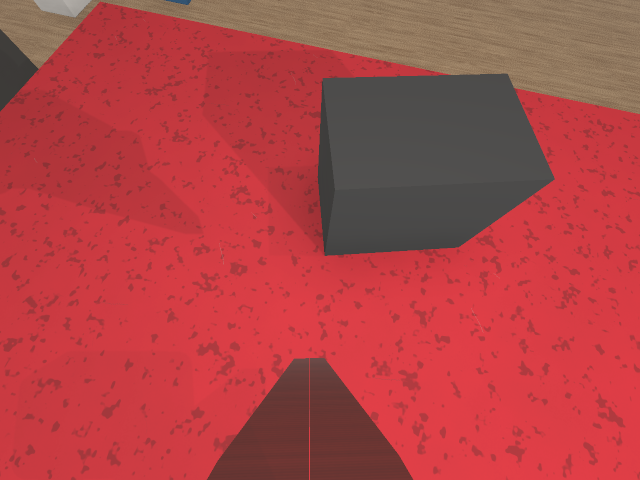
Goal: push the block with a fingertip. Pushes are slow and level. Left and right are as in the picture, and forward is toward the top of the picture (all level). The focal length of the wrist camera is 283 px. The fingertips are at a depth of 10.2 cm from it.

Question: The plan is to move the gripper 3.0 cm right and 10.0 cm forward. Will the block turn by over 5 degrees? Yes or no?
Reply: Yes
